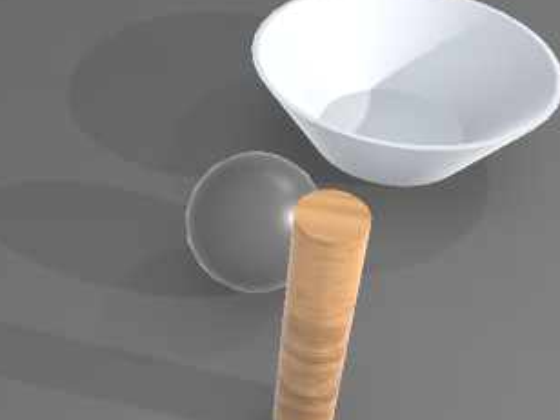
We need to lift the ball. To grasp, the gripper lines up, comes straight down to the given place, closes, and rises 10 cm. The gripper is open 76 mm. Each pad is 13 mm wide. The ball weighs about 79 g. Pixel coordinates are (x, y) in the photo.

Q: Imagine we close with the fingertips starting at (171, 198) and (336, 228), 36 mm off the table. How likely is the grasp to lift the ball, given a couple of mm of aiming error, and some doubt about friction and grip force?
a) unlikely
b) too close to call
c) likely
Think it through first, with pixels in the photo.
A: Way in: clear.
The fingers overlap it by 27 mm from their tips.
Width at the pads: 61 mm
Once gripped, the pads press on it about 10° from head-on.
Weight: about 79 g
Center of mass: (256, 222), 0 mm horizontally from the middle of where it's gripped
The pads can hold that.
Answer: c
